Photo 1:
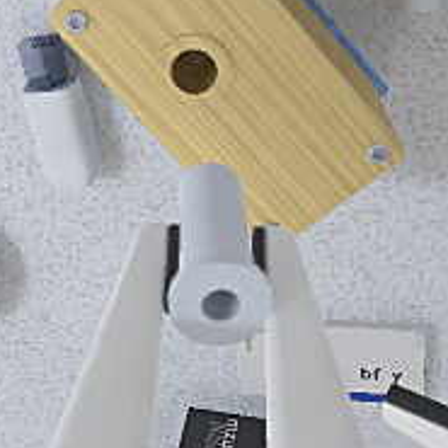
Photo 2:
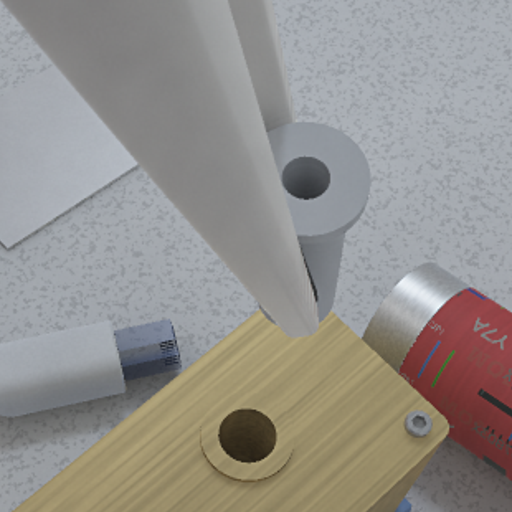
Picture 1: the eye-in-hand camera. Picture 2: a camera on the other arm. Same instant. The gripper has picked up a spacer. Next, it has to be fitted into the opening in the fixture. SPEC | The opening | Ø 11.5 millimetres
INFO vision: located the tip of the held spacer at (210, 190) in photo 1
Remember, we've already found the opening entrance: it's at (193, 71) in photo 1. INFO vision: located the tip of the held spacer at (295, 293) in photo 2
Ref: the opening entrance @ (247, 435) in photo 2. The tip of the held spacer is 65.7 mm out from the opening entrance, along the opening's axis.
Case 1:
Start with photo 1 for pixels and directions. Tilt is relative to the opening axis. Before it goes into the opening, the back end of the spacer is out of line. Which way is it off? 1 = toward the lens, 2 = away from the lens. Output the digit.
2
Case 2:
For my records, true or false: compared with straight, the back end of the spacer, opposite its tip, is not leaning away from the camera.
False
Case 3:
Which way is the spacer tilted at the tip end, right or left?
Left
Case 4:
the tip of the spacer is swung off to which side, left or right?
left
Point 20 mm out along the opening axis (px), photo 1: (190, 100)
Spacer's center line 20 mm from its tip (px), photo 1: (216, 257)
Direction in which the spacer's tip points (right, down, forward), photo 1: [-0.04, -0.46, 0.89]
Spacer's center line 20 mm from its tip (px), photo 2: (301, 226)
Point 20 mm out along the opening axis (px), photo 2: (258, 393)
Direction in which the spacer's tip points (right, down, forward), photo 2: [0.00, 0.32, 0.95]
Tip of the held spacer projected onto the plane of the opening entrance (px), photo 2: (248, 460)
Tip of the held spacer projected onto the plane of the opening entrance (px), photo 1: (215, 72)
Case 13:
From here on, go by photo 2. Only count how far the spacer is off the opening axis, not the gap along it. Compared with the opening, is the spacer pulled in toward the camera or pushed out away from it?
Pulled in
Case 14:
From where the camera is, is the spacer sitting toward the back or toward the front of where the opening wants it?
front
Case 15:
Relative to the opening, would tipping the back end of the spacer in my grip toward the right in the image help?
Yes
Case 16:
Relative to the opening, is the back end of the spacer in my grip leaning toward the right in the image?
No
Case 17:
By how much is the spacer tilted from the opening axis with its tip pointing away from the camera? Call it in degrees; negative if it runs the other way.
5.7
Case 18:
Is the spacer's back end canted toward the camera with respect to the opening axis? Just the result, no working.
Yes
